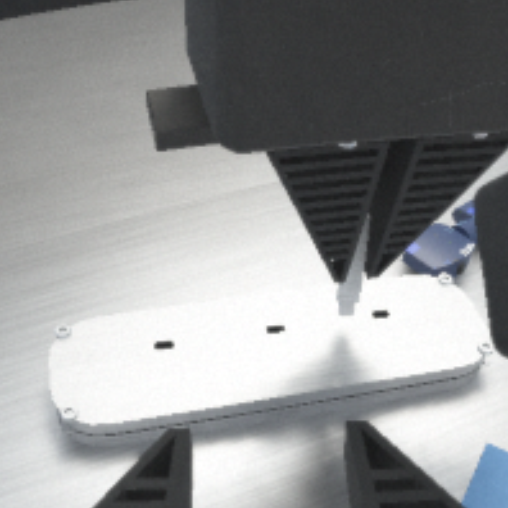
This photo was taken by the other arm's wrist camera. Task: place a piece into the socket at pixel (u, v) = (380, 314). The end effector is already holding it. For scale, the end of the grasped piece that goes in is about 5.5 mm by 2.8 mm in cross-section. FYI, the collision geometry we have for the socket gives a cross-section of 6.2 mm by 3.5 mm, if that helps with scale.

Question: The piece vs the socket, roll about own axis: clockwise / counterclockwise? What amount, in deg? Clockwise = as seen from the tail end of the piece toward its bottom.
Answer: Can't tell exactly from this view: somewhere between 22° clockwise and 34° counterclockwise. A closer look or another angle would help.
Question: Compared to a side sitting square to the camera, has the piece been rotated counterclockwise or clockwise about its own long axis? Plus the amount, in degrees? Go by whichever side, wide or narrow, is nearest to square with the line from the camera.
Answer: Unclear from this view: somewhere between 9° clockwise and 47° counterclockwise. I'd look again from closer, or from another side.
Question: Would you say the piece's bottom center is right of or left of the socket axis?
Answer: left
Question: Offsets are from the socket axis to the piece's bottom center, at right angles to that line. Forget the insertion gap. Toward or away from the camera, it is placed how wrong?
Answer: Too much toward the camera
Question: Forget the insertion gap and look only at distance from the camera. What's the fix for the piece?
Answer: Move it away from the camera.
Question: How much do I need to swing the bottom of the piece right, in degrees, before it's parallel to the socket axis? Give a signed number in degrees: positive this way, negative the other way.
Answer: -1
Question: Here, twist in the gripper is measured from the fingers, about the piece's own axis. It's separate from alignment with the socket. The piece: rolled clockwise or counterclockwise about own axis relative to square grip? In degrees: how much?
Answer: Unclear from this view: probably between 47° clockwise and 9° counterclockwise. A closer look or another angle would help.
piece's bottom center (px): (345, 313)
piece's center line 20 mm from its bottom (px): (351, 268)
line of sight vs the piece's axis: 46°
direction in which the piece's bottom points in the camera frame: [-0.01, 0.67, 0.74]
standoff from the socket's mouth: 6 mm
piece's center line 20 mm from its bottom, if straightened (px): (353, 268)
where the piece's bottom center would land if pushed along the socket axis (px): (343, 327)
